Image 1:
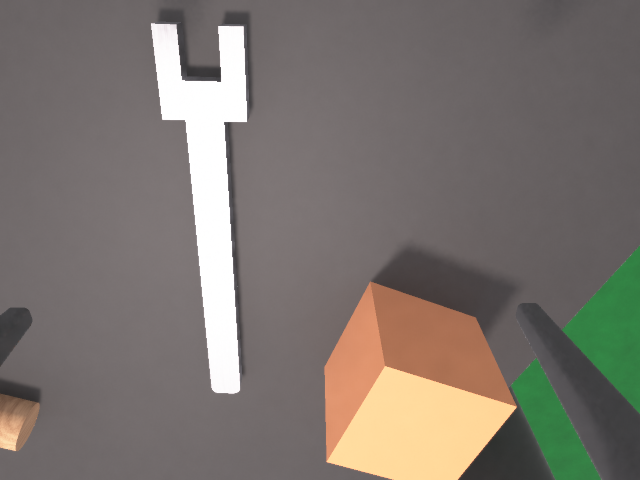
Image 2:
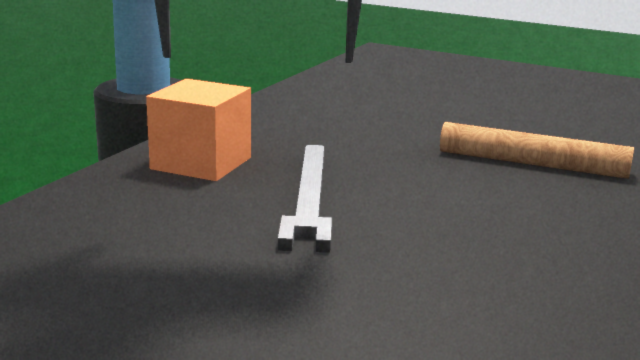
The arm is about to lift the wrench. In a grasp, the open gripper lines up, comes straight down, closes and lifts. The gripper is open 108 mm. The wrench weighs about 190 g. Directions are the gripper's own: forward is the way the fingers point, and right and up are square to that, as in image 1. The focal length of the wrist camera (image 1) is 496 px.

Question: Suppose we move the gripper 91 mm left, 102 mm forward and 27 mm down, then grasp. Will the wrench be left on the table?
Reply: Yes
